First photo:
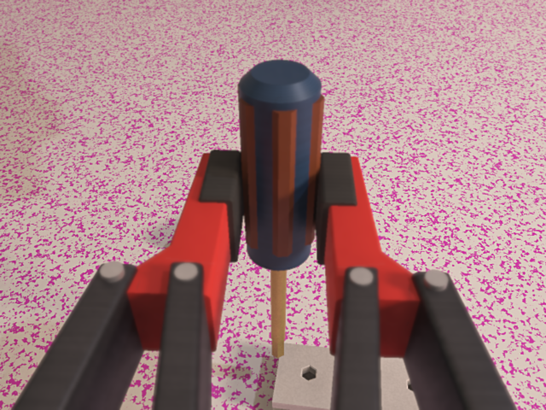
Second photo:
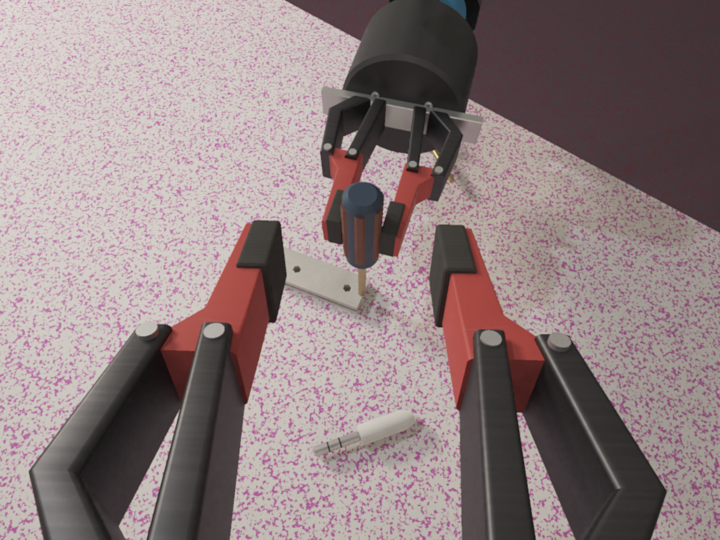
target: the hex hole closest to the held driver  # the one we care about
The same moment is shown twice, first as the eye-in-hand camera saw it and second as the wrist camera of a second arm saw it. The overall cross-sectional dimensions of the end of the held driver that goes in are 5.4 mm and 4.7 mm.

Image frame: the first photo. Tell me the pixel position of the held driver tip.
[277, 352]
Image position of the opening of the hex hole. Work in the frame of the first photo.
[308, 372]
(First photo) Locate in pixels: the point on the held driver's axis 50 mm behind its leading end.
[278, 261]
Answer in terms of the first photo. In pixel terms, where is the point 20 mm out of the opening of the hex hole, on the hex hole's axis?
[309, 343]
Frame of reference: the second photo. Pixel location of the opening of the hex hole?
[347, 288]
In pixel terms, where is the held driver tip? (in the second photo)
[362, 293]
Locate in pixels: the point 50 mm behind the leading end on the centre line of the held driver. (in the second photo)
[362, 259]
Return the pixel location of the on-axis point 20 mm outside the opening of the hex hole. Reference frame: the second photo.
[347, 275]
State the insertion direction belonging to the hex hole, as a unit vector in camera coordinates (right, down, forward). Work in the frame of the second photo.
[-0.04, 0.48, 0.88]
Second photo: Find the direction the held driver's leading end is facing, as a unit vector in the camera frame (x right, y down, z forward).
[0.00, 0.46, 0.89]
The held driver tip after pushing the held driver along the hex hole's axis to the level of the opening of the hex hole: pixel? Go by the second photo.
[361, 297]
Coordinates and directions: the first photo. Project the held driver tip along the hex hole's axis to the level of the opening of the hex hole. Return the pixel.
[278, 362]
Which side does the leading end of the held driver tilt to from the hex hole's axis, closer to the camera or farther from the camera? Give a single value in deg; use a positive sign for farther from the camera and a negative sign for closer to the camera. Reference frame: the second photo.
1
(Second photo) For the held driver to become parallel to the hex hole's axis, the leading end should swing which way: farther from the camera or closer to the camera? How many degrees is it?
closer, 1°
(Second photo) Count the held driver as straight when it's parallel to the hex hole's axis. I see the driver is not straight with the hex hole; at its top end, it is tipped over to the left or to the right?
It is tipped to the left.
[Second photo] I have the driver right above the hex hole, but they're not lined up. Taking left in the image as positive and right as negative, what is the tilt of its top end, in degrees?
2°
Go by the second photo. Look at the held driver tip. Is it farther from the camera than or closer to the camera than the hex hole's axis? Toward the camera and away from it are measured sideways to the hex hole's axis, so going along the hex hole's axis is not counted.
closer
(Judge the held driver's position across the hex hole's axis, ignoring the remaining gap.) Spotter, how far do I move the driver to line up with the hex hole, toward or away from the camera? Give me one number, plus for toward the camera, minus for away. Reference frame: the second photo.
-6.9 mm
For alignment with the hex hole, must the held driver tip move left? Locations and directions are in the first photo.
no
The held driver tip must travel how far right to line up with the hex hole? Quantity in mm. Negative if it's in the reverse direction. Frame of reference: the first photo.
11.7
